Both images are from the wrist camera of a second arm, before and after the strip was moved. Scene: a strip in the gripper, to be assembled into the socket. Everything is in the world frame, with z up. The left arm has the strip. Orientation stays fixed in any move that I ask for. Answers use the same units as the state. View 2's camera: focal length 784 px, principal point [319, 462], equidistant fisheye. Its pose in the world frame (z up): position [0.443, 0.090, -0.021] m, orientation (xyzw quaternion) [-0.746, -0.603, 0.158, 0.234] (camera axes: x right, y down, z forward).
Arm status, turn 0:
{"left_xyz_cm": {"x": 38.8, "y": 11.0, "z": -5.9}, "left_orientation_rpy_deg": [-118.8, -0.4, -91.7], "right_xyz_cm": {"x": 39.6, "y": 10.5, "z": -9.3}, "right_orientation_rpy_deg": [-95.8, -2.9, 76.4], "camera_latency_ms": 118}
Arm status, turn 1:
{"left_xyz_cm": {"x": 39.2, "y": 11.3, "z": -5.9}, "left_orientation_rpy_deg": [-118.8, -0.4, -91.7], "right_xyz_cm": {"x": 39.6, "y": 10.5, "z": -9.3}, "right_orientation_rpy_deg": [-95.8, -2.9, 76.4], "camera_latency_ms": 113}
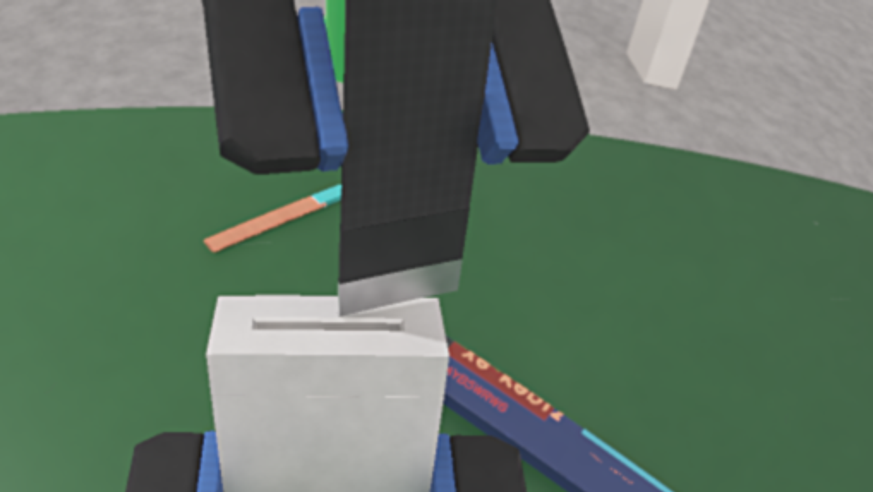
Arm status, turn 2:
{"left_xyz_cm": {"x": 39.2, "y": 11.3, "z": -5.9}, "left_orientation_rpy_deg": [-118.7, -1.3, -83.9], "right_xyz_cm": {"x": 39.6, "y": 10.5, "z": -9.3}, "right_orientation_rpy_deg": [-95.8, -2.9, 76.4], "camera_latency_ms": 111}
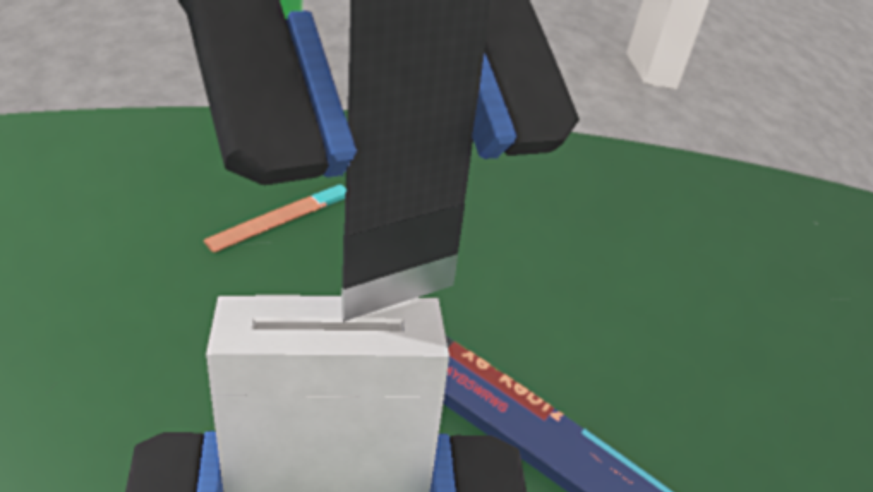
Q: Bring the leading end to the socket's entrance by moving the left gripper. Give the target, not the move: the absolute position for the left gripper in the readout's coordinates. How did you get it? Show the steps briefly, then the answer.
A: Now at {"x": 39.2, "y": 11.3, "z": -5.9}
Move by {"x": 0.2, "y": -0.8, "z": 0.0}
x: 39.2 + 0.2 = 39.4
y: 11.3 - 0.8 = 10.5
z: -5.9 + 0.0 = -5.9
=> {"x": 39.4, "y": 10.5, "z": -5.9}
